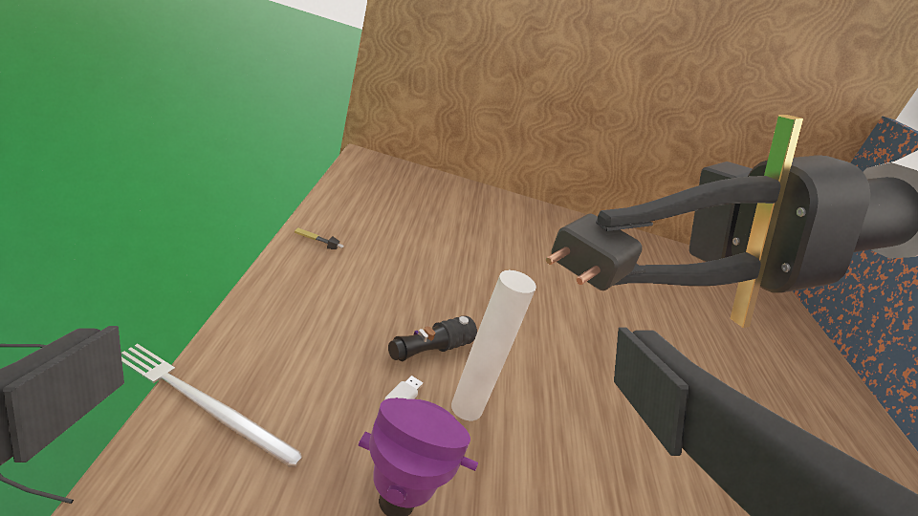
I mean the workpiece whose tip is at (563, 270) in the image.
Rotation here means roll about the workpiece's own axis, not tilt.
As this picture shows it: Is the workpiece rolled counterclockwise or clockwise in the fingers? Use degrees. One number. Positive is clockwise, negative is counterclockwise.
16
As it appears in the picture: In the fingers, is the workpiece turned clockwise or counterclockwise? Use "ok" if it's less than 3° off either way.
clockwise
